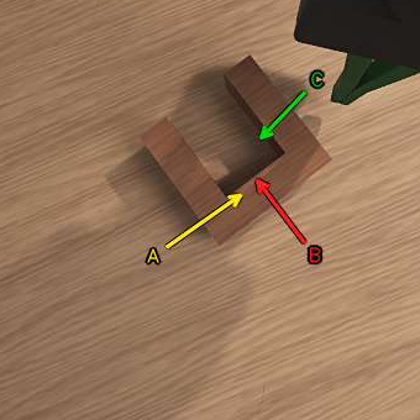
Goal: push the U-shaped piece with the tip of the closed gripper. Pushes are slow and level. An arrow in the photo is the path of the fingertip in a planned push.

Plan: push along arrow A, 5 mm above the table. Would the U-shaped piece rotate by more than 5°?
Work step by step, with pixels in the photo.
The push goes from [167, 246] to [240, 195].
In the photo, it goes mostly right.
The center of mass is at [241, 158].
The push's line passes below the center of mass.
Pushing right, below the center of mass, turns it counterclockwise.
Answer: Yes.
